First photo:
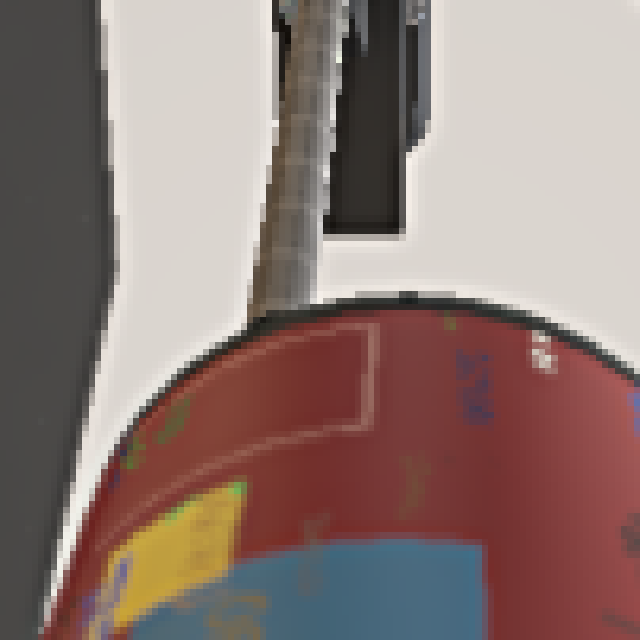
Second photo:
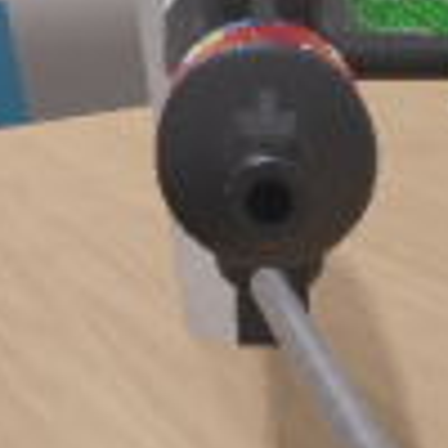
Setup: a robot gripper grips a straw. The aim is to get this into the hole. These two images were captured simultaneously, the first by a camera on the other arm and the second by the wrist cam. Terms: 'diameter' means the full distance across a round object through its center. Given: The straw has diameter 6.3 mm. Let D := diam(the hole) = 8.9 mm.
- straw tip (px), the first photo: (277, 339)
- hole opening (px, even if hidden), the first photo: (413, 374)
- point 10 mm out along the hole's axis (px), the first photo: (414, 326)
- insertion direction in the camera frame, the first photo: [-0.02, 0.46, -0.89]
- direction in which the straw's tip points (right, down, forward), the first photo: [-0.02, 0.60, -0.80]
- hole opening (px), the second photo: (269, 202)
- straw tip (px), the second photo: (268, 285)
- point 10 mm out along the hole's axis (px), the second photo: (270, 216)
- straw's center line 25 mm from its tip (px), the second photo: (294, 329)
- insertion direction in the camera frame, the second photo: [-0.10, -0.46, 0.88]
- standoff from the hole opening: 8.8 mm
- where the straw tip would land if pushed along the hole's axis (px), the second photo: (267, 270)
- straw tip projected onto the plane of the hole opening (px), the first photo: (269, 380)
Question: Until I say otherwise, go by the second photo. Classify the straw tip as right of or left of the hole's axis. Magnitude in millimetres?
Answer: 0.8 mm left
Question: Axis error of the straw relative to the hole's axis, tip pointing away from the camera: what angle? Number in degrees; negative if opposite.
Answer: 0
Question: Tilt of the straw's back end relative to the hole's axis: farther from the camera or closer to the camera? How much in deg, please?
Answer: 0 degrees
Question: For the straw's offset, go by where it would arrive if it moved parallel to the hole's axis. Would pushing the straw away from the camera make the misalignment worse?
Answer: Yes
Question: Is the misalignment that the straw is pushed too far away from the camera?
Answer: Yes
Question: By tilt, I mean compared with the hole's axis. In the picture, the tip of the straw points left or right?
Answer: left
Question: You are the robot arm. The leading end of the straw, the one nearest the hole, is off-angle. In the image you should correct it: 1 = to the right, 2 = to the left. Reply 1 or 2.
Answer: 1
